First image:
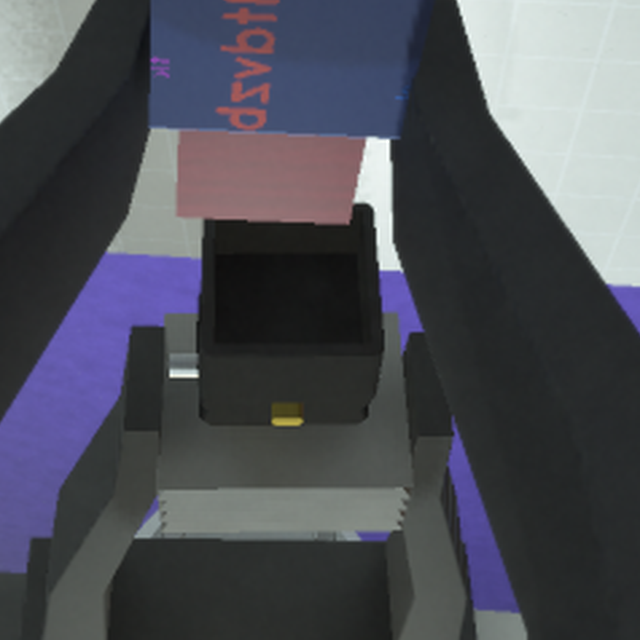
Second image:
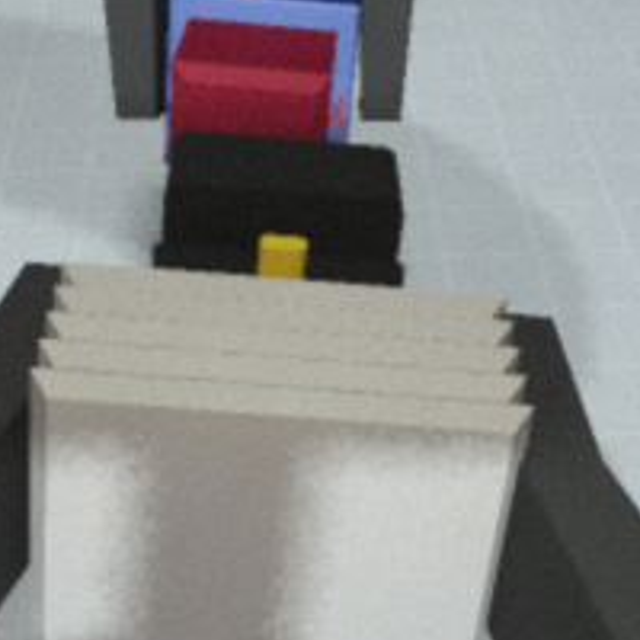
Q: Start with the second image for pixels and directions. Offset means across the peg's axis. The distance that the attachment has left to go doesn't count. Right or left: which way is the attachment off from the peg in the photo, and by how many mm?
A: Right, 6 mm
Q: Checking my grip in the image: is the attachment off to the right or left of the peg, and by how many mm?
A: Right, 6 mm
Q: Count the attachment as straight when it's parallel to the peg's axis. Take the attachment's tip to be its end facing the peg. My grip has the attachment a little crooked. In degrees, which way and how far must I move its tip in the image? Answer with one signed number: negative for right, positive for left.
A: -3°
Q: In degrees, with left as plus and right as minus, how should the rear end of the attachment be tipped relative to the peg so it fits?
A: +3°
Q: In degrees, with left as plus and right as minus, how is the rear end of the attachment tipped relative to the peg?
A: -3°
